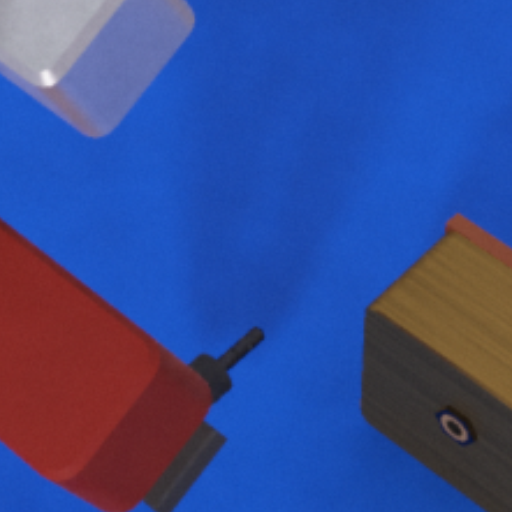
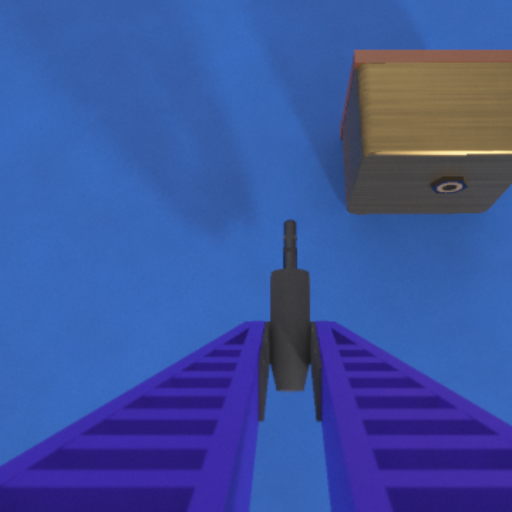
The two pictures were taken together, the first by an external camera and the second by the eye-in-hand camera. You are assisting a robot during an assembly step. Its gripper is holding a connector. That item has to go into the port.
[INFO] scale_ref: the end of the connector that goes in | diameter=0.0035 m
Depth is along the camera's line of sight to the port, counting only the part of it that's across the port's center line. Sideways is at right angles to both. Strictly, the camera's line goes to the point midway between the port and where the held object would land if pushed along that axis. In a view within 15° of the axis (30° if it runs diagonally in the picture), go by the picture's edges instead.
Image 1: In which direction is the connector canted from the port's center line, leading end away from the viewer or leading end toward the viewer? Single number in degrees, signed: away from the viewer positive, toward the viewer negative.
-0.3

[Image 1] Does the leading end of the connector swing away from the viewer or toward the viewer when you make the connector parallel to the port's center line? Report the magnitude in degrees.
0.3° away

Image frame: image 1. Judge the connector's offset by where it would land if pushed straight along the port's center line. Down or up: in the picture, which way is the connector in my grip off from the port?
up

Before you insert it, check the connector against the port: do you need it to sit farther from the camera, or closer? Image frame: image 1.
Closer

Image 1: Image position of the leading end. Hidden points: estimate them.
[260, 331]

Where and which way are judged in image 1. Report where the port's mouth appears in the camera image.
[454, 427]

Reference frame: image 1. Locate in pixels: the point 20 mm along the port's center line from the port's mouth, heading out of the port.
[392, 489]

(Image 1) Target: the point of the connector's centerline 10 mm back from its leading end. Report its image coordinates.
[228, 360]

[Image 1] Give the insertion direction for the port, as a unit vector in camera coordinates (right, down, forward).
[0.69, -0.56, 0.45]

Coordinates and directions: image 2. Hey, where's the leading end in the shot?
[290, 221]

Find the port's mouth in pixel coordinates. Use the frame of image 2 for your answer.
[449, 187]

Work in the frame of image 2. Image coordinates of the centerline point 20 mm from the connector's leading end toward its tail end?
[290, 297]

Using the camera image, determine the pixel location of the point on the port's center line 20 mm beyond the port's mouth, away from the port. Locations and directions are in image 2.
[459, 257]

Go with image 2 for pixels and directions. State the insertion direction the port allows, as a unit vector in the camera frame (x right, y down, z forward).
[-0.01, -0.91, 0.42]

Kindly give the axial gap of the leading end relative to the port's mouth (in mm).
10.9

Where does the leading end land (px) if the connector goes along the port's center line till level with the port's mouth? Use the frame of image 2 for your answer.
[289, 183]

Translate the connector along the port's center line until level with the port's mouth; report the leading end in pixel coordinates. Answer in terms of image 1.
[294, 301]
